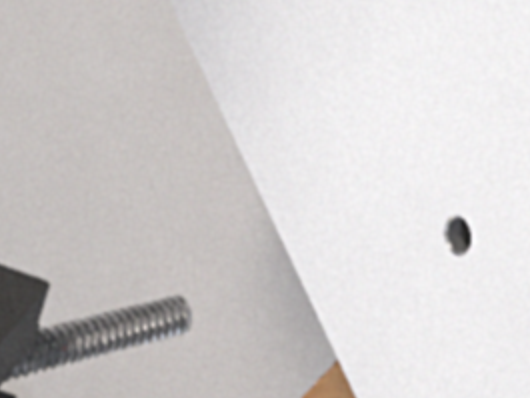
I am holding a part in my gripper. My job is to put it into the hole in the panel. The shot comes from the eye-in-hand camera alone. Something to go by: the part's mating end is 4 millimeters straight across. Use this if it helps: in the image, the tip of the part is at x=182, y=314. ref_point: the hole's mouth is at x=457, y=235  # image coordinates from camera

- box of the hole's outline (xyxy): [445, 217, 470, 254]
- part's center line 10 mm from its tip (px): x=76, y=340
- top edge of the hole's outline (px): x=453, y=217
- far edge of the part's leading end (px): x=173, y=316
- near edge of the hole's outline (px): x=469, y=232
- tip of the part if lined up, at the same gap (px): x=175, y=301
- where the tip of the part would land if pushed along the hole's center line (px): x=465, y=245
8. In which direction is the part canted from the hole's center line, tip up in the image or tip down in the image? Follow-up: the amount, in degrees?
0 degrees
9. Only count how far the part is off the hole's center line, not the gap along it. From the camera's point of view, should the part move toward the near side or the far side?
Toward the far side.
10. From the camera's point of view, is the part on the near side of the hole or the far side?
The near side.
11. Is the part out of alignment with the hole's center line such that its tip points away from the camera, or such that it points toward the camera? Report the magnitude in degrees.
toward, 4 degrees
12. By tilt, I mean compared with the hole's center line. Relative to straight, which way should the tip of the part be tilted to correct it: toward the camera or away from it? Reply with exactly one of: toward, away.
away
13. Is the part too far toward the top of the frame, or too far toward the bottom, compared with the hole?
Too far toward the bottom
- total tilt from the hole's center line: 4 degrees
